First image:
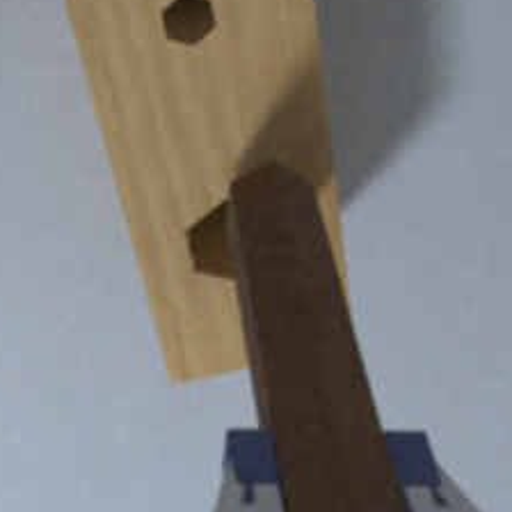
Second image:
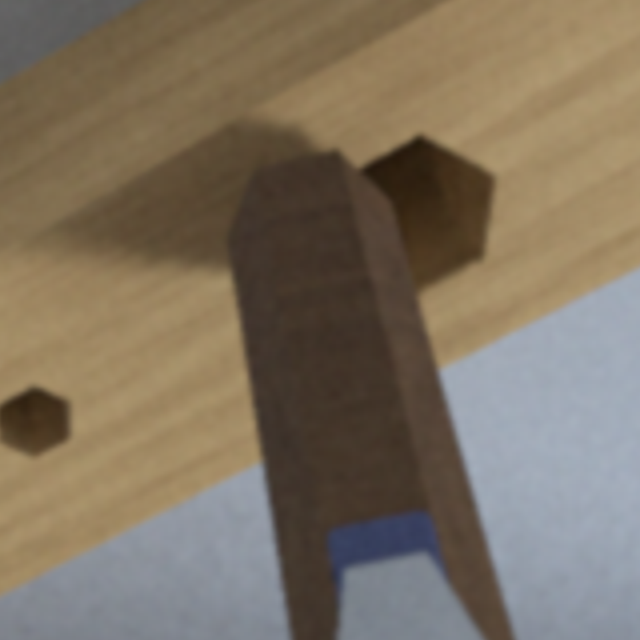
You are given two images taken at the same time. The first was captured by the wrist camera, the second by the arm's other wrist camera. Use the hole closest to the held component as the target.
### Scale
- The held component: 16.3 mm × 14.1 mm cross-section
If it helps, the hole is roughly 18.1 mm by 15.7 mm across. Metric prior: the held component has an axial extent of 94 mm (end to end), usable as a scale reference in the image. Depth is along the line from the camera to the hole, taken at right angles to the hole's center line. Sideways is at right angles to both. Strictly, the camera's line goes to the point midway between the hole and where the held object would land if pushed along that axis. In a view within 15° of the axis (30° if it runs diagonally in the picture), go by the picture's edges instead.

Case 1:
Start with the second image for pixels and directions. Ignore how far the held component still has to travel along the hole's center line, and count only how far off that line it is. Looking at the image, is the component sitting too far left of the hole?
Yes
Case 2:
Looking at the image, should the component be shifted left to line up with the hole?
No
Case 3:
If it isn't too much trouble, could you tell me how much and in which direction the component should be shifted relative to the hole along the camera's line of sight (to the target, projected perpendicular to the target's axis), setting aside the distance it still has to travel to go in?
6.7 mm away from the camera
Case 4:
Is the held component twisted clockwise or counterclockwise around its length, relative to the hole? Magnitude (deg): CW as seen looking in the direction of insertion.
clockwise, 15°
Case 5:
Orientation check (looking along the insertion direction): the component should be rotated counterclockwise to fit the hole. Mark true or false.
True
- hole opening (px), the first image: [233, 242]
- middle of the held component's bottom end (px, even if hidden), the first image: [268, 202]
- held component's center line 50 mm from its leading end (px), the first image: [308, 383]
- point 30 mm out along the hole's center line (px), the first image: [255, 354]
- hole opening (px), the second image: [409, 221]
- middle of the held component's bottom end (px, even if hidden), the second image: [307, 218]
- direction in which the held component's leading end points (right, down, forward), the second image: [0.00, -0.66, 0.75]
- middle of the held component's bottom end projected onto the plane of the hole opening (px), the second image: [302, 207]
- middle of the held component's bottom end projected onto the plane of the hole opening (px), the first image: [266, 194]
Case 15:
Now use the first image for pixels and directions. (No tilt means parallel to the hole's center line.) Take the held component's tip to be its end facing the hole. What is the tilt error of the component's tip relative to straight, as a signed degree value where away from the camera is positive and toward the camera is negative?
+5°
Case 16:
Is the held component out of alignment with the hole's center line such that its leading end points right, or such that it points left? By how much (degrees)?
right, 1°
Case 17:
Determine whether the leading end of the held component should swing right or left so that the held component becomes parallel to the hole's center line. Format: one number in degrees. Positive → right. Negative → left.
-1
